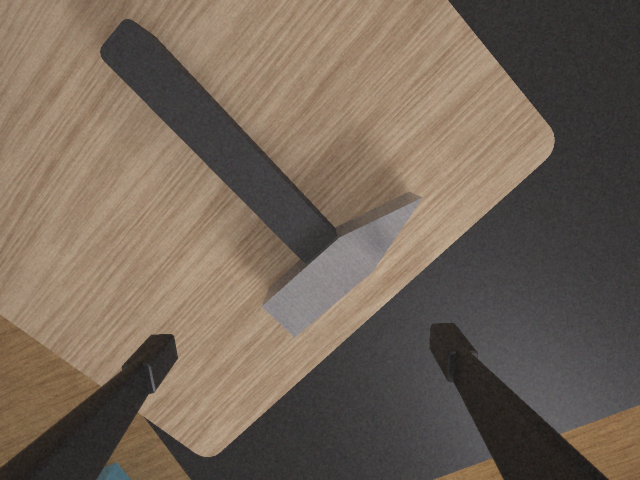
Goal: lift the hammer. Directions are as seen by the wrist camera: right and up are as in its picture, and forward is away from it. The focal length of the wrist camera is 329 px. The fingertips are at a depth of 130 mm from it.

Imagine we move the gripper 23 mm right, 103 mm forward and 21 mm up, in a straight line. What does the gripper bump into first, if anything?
The table

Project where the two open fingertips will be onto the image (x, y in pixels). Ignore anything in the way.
(272, 270) and (413, 264)

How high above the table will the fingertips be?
-12 mm

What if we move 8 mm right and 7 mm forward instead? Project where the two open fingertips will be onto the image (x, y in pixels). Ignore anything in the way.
(202, 341) and (442, 332)

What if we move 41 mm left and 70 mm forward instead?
(160, 309) and (324, 302)

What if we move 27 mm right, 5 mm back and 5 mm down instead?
(241, 363) and (505, 353)

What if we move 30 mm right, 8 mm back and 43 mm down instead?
(247, 468) and (517, 458)

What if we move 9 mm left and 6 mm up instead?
(155, 331) and (407, 321)

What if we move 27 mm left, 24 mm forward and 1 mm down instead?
(140, 332) and (353, 323)

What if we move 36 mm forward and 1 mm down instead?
(207, 325) and (405, 317)

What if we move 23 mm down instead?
(176, 405) and (429, 395)
